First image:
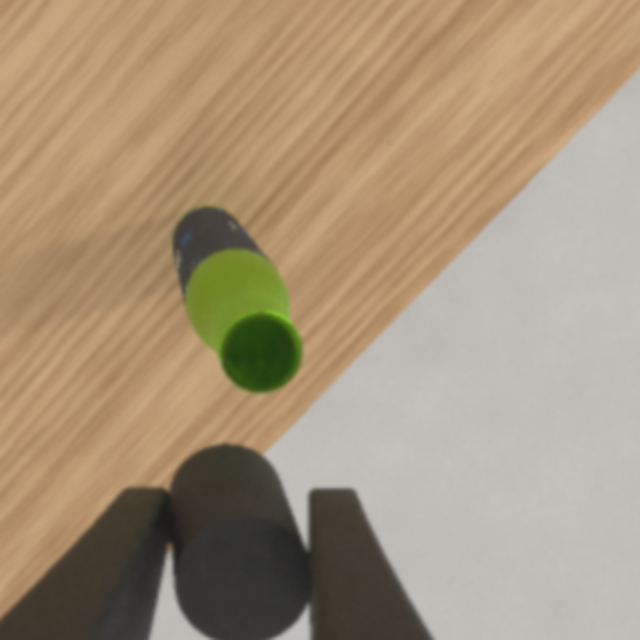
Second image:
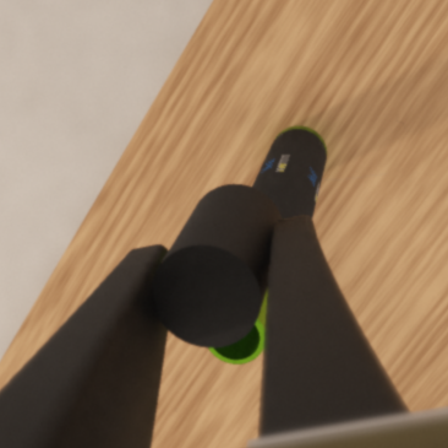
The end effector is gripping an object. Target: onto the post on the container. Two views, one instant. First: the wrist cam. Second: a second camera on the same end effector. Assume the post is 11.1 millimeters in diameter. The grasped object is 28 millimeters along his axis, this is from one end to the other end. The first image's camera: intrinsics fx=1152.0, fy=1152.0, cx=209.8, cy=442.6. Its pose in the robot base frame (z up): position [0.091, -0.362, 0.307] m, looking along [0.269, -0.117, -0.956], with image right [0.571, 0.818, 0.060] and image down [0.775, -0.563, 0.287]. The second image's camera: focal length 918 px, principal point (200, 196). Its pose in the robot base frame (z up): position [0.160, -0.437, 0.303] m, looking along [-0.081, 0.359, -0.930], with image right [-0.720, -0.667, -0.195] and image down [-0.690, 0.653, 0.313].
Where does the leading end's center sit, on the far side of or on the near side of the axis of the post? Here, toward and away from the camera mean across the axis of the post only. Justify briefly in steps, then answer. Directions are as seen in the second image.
The second image: leading end at (237, 227), post at (234, 336)
The first image: leading end at (225, 498), post at (261, 353)
Let g be the gap along the axis, d the offset away from the second image's camera, and s the offset to the right in the second image
s ≈ -6.4 mm
In the second image it looks -17.2 mm out along the axis: 0.48 g + 0.88 d + 0.04 s = -17.2
In the first image it looks 15.5 mm out along the axis: 0.24 g - 0.53 d - 0.82 s = 15.5
Solving: g = 0.1 mm, d = -19.3 mm
Final answer: near side
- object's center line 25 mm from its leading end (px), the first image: (241, 571)
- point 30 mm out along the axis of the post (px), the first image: (290, 413)
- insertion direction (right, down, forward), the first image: [-0.06, -0.29, 0.96]
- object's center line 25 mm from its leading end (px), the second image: (209, 288)
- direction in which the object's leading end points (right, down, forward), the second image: [0.19, -0.31, 0.93]
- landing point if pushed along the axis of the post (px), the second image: (237, 227)
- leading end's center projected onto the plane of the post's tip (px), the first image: (225, 498)

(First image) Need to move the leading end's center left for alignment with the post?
no

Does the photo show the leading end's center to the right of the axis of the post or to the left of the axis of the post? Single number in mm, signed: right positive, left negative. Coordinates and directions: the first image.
-10.4
